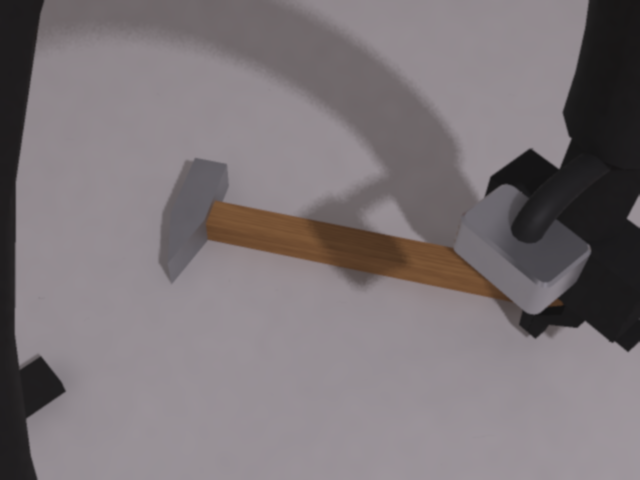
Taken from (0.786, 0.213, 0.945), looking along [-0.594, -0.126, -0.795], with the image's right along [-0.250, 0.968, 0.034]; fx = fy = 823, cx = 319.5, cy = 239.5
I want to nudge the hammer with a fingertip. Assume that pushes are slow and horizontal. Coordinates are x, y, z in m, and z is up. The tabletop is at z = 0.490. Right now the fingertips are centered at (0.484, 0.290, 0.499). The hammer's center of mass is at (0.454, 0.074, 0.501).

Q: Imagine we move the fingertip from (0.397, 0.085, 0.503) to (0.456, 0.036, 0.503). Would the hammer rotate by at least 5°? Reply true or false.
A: true
